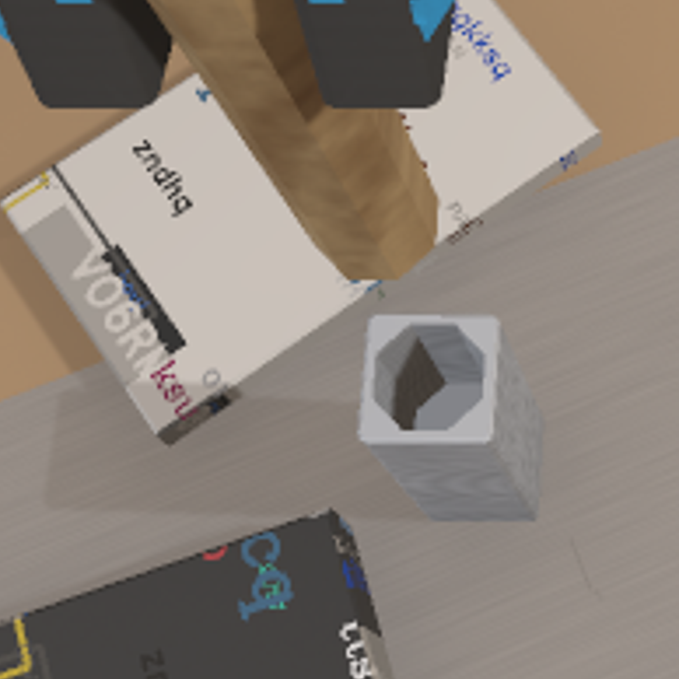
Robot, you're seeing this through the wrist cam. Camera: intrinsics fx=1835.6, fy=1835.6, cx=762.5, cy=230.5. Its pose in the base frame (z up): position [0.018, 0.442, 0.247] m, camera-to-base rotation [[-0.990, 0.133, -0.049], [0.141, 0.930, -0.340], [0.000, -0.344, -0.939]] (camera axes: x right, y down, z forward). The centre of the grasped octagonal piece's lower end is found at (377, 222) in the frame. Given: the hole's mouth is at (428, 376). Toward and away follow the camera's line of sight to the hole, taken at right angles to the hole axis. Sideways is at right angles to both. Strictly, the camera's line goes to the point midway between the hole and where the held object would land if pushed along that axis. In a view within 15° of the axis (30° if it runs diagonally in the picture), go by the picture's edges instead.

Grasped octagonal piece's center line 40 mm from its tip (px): (278, 49)
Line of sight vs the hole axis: 19°
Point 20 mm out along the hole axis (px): (395, 324)
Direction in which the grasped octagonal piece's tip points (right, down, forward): [0.00, 0.34, 0.94]
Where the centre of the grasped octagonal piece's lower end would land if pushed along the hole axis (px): (424, 306)
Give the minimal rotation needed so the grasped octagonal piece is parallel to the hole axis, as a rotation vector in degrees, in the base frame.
[0, 0, 0]
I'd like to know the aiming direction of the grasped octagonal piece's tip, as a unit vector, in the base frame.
[0.00, 0.00, -1.00]
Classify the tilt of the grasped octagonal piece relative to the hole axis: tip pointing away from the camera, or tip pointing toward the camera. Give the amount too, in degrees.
0°
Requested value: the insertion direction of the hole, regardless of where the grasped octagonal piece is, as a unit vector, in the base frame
[0.00, 0.00, -1.00]
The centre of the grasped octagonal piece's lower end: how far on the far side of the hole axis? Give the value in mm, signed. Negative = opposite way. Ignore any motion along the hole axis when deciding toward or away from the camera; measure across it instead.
8
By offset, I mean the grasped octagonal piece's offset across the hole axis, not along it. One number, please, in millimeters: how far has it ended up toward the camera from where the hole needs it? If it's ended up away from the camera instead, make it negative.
-8 mm
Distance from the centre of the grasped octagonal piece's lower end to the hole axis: 8 mm
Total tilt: 0°
